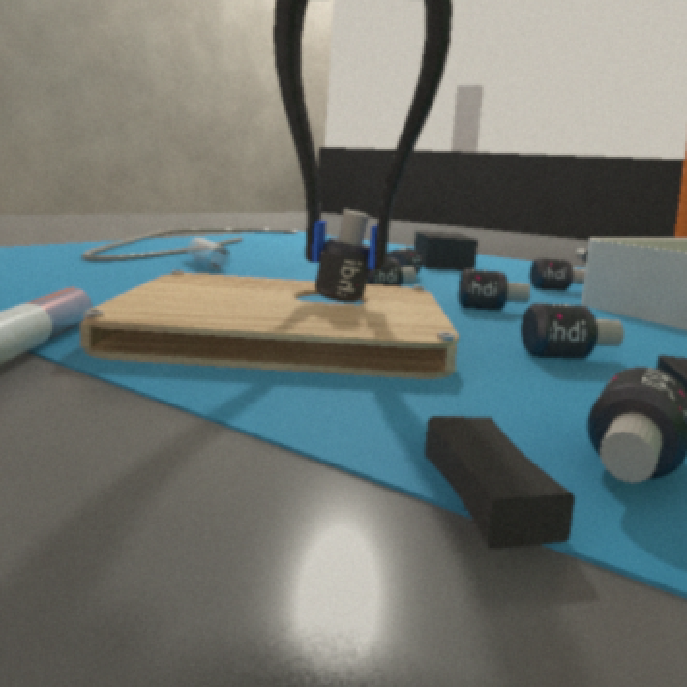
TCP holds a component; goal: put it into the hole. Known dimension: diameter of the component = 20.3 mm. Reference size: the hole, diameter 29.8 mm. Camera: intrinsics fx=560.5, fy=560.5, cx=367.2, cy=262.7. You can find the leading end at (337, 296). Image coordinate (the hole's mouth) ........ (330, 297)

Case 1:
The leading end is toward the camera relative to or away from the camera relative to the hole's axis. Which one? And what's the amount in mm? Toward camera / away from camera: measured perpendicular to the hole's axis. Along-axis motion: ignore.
Hard to tell from this view: probably between 20 mm toward and 3 mm toward. I'd look again from closer, or from another side.
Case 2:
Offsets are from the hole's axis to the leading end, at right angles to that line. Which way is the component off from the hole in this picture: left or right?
right
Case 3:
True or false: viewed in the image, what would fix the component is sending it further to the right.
False
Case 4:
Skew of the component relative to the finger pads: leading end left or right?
Left
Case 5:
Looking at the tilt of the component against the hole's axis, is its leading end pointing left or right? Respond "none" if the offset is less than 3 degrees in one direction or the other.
Left
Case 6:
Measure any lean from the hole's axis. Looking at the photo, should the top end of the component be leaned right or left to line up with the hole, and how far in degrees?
Left, 9°
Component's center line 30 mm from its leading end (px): (353, 224)
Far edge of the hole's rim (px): (331, 290)
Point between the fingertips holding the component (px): (345, 265)
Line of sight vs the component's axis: 77 degrees
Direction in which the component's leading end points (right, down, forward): [-0.22, 0.96, 0.16]
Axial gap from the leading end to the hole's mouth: 2 mm
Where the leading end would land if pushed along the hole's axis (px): (337, 300)
